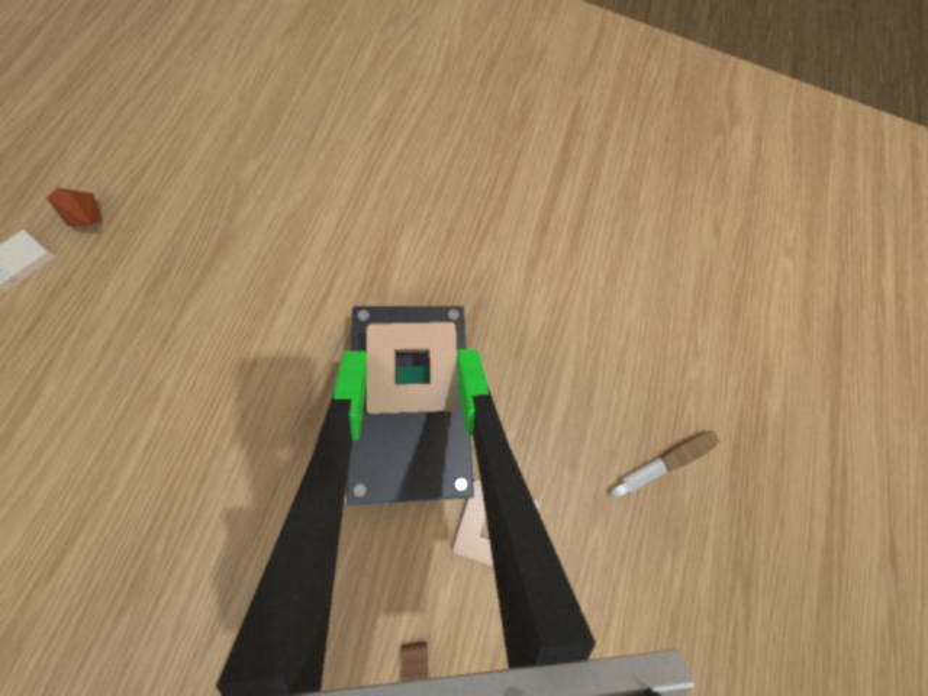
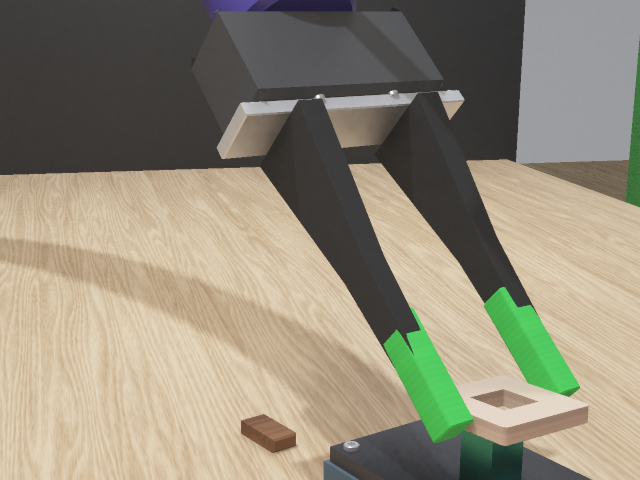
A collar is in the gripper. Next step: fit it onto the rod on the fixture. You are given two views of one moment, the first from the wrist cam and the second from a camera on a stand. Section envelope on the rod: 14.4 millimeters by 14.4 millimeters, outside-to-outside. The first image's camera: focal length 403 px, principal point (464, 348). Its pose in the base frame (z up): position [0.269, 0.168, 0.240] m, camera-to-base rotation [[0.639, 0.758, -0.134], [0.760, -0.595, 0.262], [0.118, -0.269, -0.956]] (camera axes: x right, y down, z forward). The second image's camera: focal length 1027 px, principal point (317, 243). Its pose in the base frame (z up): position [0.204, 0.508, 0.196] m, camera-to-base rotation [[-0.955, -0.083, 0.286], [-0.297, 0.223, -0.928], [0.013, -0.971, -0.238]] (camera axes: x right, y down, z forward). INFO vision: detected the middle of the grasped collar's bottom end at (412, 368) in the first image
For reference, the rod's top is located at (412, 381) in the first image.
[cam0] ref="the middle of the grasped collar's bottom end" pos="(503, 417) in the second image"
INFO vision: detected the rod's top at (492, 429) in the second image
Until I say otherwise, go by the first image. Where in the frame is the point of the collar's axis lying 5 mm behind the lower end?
(412, 366)
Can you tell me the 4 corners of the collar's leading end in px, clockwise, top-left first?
(369, 327), (454, 326), (457, 410), (368, 414)
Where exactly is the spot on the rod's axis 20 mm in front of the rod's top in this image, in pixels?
(411, 372)
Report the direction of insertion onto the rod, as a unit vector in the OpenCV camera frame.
[-0.12, 0.27, 0.96]
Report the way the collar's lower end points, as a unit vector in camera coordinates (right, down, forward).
[-0.08, 0.21, 0.97]
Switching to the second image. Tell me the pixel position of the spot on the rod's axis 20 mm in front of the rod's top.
(496, 372)
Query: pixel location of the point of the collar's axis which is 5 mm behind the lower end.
(504, 402)
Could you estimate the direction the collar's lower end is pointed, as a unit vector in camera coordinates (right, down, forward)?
[-0.01, 0.99, 0.17]
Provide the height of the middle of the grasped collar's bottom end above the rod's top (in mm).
6.3 mm
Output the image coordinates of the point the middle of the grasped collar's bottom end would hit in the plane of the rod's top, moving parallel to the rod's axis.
(502, 434)
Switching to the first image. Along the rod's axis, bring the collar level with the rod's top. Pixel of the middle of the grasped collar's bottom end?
(413, 371)
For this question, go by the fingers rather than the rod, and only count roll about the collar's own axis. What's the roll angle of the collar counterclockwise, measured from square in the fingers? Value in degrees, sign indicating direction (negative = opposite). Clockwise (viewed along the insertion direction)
0
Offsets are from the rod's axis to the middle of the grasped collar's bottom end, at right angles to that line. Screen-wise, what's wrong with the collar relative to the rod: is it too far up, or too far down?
It's too far up on the screen.
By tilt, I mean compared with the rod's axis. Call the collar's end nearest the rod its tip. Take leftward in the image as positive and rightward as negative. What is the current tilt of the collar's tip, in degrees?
-2°
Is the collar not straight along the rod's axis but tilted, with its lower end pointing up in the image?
yes
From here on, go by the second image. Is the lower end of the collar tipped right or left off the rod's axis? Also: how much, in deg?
right, 1°
